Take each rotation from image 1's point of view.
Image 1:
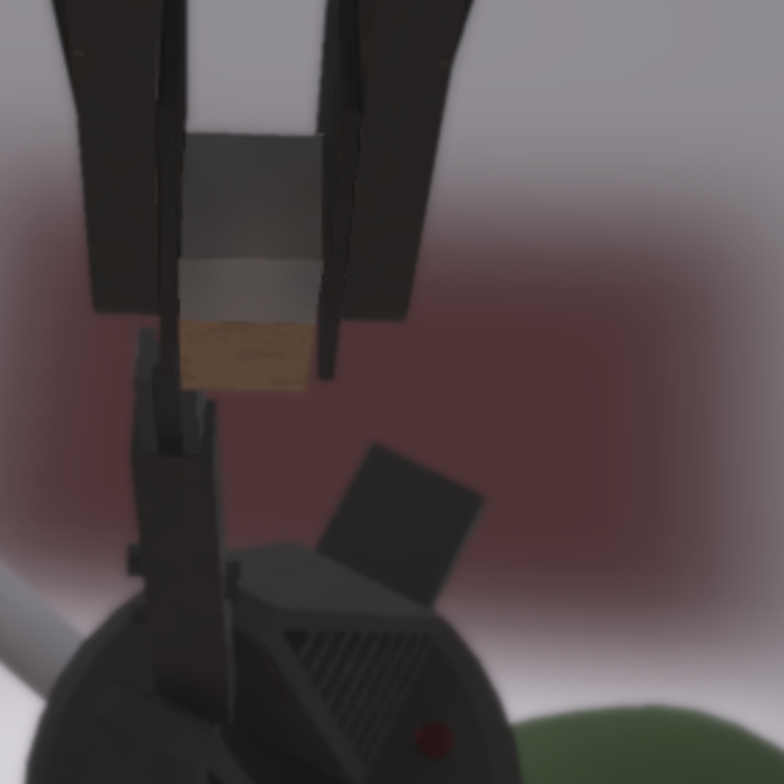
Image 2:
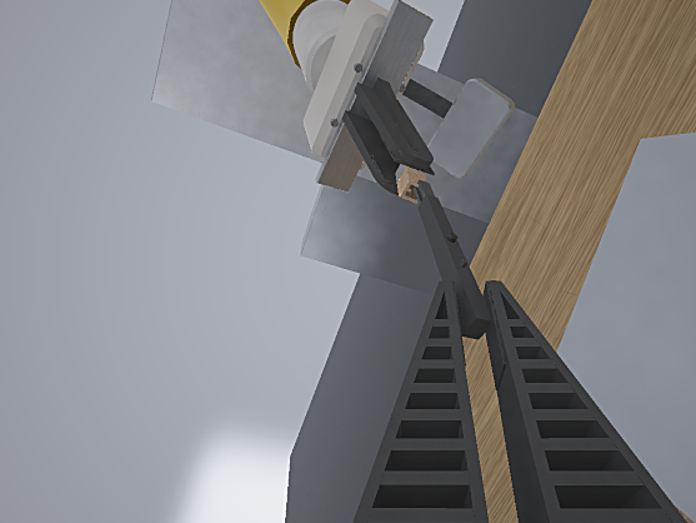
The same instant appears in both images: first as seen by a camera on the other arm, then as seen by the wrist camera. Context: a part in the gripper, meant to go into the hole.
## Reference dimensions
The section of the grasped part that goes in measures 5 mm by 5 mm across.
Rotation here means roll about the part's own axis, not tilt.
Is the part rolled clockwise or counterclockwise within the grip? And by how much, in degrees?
counterclockwise, 27 degrees
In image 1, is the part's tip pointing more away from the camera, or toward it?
toward
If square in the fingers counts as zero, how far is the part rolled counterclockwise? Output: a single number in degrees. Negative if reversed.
27
